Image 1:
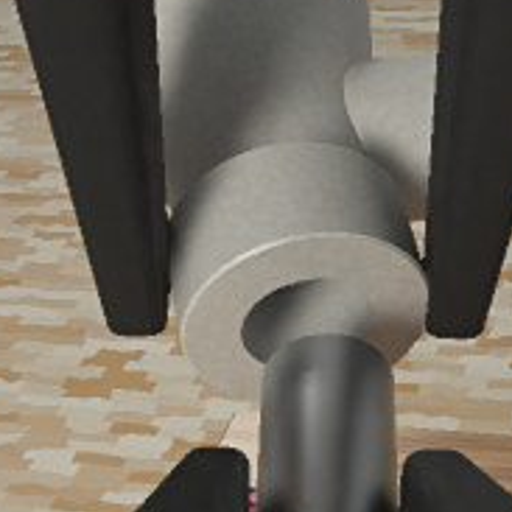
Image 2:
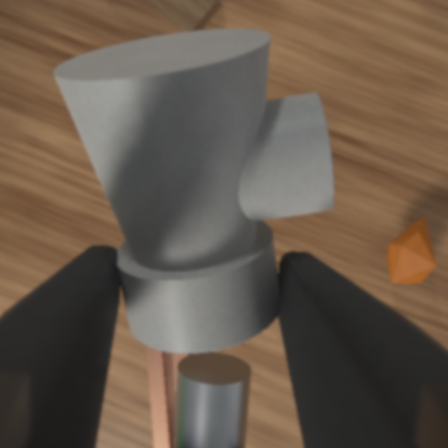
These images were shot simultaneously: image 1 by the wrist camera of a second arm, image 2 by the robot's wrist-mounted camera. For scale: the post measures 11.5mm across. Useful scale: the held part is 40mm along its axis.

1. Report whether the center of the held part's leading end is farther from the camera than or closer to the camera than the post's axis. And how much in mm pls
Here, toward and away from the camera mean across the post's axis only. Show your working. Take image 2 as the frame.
Image 2: leading end at [205, 312], post at [214, 367]
Image 1: leading end at [308, 325], post at [328, 382]
Let g be the gap along the axis, d the offset away from image 2's camera, and s the offset to the right in image 2
s ≈ -1.9 mm
In image 2 it looks 8.2 mm out along the axis: 0.9 g + 0.43 d = 8.2
In image 1 it looks 5.2 mm out along the axis: 0.7 g - 0.71 d + 0.03 s = 5.2
Solving: g = 8.6 mm, d = 1.1 mm
So: 1.1 mm farther

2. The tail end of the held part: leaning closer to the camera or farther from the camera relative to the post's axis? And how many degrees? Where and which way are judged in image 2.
8° closer

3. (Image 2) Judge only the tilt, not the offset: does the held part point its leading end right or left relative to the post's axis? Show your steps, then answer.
Leading end at [205, 312]
30 mm back along its center line: [173, 122]
If it were straight, that would be at [216, 115]
The difference has a component of 42.1 px left
At about 7.18 px/mm, that's 42.1 / 7.18 = 5.9 mm
Its tail end leans asin(5.9 / 30) = 11° that way, so its leading end points right
So: right
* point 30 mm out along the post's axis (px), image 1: [330, 173]
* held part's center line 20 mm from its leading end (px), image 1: [270, 174]
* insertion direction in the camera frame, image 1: [-0.01, 0.73, -0.68]
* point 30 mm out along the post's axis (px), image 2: [226, 177]
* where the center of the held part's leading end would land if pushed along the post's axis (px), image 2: [202, 363]
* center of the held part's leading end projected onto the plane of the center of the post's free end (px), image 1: [306, 391]

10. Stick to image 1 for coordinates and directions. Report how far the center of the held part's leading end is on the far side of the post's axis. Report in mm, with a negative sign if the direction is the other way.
1.2

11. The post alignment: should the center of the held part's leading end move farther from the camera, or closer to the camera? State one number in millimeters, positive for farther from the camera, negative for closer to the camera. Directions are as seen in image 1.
-1.2

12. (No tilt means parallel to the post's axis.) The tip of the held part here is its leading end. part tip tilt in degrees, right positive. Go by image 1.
12

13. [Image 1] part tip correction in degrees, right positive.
-12
